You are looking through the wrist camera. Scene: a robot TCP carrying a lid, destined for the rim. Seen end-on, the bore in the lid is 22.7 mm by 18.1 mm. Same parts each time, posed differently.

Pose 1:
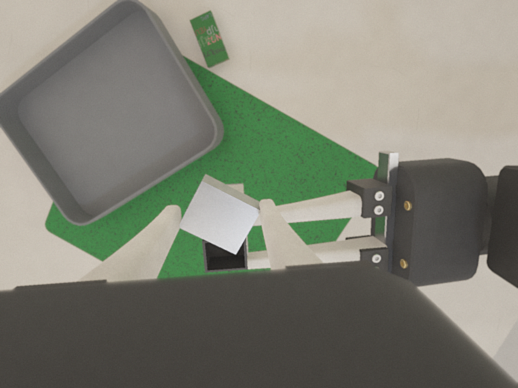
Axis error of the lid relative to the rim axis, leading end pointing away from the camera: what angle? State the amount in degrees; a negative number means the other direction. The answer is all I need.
-3
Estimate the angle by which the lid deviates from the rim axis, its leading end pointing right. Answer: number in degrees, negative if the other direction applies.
+1
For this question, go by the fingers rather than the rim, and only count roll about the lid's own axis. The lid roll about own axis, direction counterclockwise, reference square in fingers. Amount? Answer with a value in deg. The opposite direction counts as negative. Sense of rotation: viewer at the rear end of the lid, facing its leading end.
-32

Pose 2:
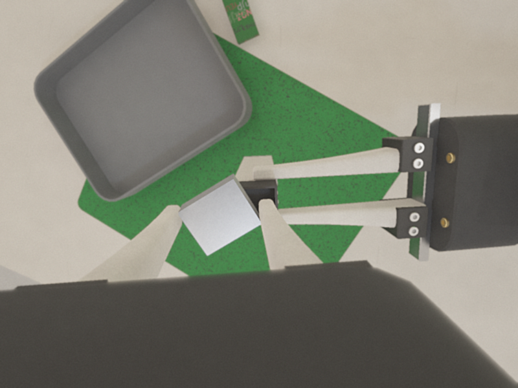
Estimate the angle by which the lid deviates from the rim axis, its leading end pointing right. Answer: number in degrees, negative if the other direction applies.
-4
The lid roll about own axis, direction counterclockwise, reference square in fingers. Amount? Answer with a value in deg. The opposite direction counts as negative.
+28
